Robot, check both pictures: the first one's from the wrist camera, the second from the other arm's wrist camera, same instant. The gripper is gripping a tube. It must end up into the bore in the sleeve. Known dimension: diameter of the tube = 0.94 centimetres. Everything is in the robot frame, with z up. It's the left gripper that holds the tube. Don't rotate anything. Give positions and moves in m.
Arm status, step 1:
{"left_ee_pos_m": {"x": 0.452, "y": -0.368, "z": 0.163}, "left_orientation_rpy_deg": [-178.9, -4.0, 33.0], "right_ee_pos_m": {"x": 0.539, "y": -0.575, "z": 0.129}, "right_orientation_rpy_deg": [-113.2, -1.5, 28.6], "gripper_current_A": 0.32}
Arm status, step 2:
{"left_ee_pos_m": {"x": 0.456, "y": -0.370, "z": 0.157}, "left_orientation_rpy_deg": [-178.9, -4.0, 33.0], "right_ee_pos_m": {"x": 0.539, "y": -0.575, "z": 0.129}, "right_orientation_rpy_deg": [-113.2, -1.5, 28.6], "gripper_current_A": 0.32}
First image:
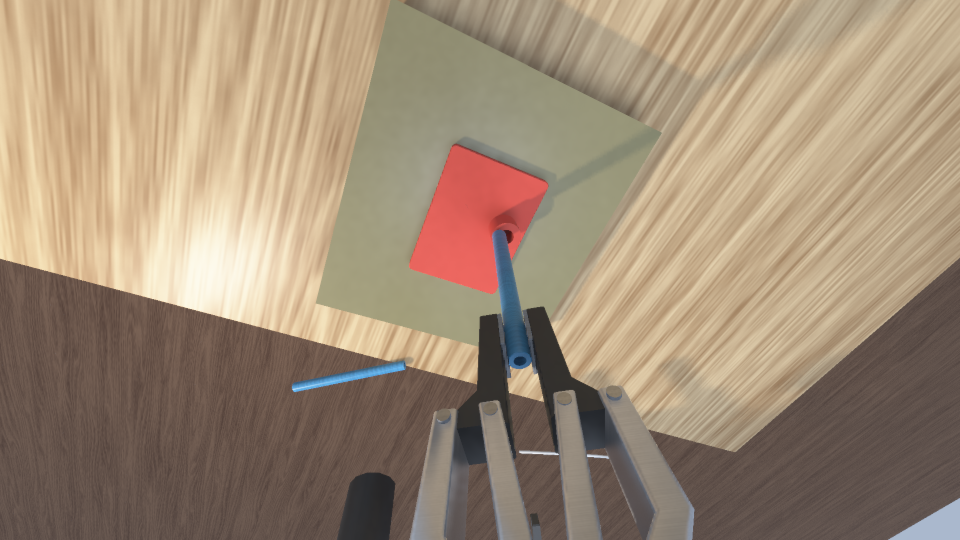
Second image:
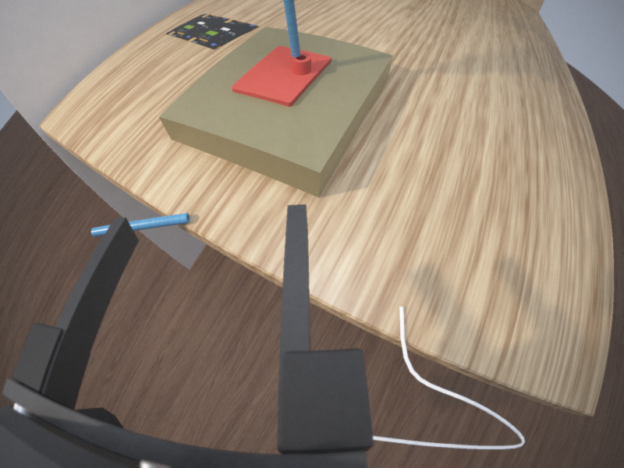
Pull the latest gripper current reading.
0.32 A
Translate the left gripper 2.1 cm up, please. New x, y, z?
{"x": 0.456, "y": -0.370, "z": 0.178}
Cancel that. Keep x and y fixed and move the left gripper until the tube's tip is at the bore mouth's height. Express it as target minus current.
{"x": 0.000, "y": 0.000, "z": -0.002}
